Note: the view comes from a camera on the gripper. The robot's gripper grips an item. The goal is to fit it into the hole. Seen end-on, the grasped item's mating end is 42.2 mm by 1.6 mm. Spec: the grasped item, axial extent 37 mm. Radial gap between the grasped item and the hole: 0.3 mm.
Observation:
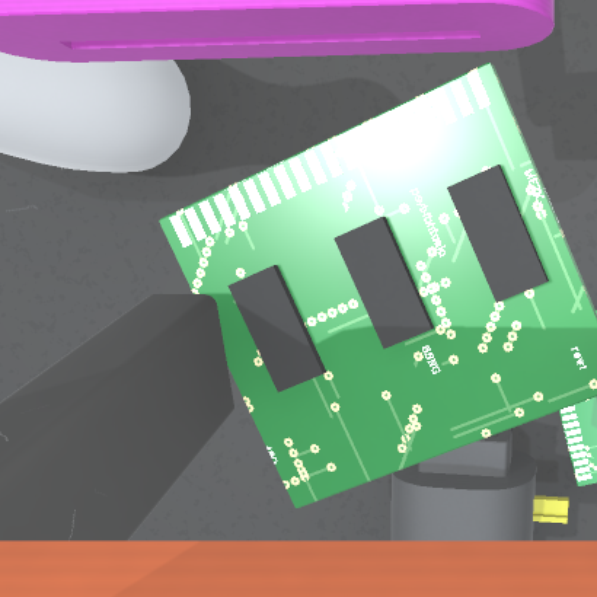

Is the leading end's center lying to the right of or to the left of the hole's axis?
Right

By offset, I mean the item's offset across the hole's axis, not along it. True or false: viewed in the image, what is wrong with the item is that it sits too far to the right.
True

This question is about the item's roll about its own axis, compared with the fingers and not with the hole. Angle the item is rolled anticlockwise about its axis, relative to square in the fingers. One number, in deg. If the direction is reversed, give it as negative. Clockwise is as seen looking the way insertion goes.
9

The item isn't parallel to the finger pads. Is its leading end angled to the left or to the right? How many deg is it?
Left, 23°

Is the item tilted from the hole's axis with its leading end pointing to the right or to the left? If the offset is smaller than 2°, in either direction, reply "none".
Left

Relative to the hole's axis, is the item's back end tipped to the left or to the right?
Right

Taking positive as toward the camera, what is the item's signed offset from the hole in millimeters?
-3.6 mm

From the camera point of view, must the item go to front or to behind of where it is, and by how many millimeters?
To front, 3.6 mm

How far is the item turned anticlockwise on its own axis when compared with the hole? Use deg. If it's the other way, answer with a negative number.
10

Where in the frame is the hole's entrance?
(272, 39)

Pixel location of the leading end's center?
(319, 144)

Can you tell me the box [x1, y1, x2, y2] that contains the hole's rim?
[58, 30, 480, 49]

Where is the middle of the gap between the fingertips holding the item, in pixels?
(417, 350)

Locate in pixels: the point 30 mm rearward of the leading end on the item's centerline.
(430, 393)

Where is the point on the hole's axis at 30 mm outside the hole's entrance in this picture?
(282, 329)

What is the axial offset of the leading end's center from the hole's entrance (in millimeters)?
9.8 mm

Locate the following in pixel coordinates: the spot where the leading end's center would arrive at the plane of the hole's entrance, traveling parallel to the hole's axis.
(316, 54)

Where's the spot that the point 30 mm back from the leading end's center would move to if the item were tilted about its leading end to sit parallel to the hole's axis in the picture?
(328, 418)
